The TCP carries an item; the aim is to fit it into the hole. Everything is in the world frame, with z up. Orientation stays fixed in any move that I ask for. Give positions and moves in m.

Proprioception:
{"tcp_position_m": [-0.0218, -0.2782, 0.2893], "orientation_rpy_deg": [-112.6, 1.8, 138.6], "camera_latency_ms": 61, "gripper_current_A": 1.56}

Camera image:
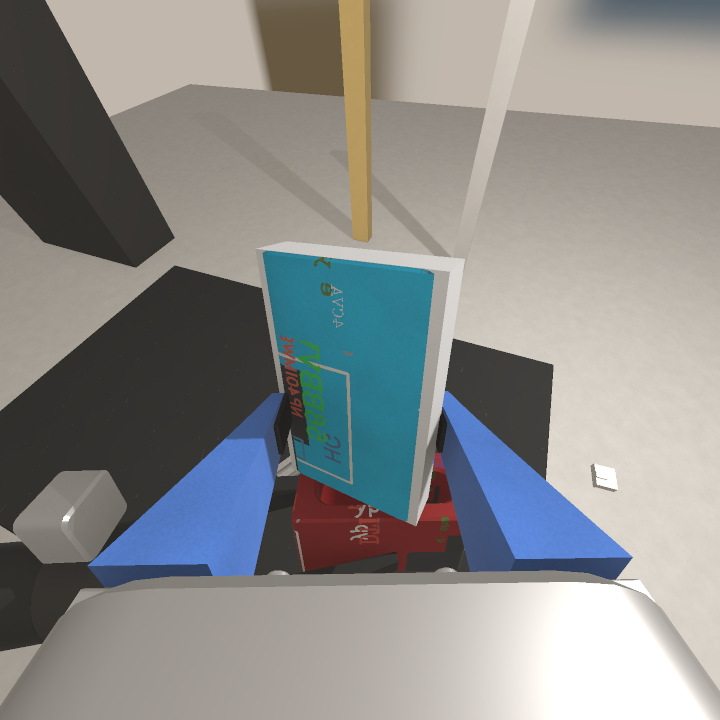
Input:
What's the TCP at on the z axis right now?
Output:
0.2893 m
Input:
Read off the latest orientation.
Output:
[-112.6, 1.8, 138.6]
